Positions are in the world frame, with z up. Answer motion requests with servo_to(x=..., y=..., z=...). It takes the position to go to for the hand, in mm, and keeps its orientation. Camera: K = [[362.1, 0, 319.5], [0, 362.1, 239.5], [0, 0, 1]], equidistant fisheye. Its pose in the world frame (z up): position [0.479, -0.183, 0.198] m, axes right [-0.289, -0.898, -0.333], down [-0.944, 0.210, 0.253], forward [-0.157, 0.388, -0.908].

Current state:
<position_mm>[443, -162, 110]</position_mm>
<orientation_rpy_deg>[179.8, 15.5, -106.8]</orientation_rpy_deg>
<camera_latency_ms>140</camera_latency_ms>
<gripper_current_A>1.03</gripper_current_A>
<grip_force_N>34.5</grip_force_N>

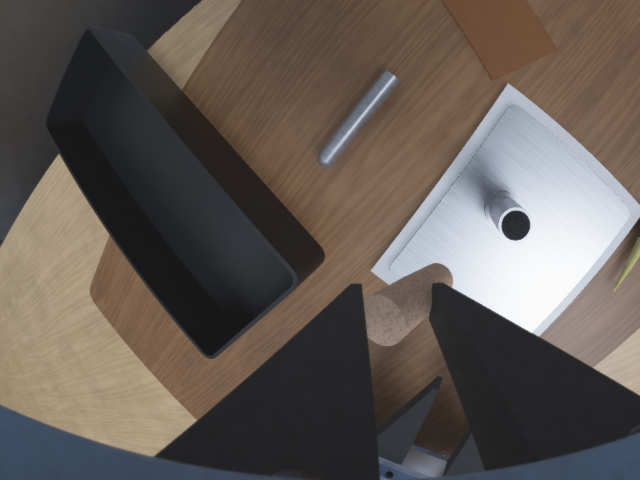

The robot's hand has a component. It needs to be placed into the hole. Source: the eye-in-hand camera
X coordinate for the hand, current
443
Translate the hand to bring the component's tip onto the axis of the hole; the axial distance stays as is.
servo_to(x=443, y=-196, z=110)
